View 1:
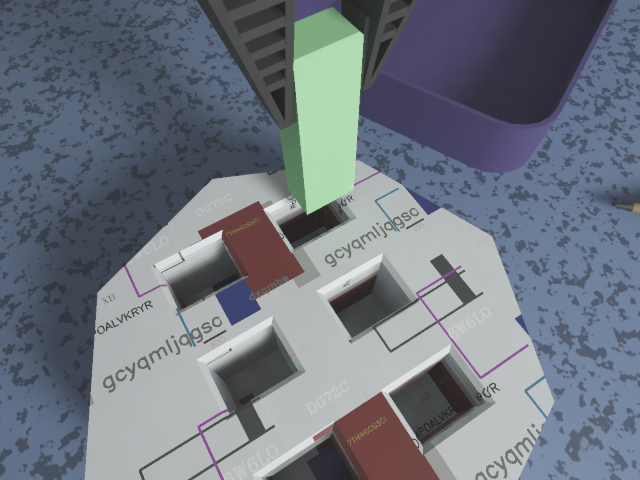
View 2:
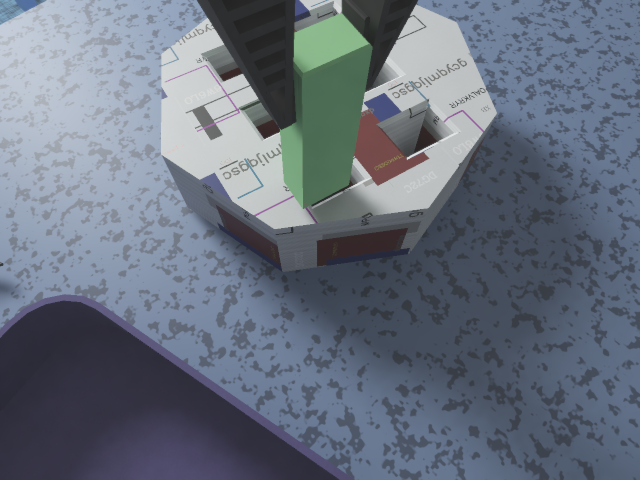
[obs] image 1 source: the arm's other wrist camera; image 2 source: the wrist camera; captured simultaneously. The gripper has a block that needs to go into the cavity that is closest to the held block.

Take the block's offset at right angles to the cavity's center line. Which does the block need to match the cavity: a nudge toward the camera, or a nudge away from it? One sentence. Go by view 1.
It needs a nudge toward the camera.

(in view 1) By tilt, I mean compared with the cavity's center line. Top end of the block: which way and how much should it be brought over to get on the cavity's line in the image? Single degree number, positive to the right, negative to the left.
2°

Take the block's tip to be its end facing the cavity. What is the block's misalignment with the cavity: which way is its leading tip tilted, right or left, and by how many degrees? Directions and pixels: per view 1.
Right, 2 degrees

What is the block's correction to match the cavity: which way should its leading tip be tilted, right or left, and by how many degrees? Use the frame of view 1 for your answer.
Left, 2 degrees

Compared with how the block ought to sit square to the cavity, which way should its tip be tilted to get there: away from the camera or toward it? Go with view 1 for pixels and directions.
Away from the camera

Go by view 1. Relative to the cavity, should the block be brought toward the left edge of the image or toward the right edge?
It should be brought toward the left edge.

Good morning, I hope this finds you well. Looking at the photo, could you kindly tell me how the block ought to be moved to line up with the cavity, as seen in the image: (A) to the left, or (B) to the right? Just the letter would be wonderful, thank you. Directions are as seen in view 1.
A

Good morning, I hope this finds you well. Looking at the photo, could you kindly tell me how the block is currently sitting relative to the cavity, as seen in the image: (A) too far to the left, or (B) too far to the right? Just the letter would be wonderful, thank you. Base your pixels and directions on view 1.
B
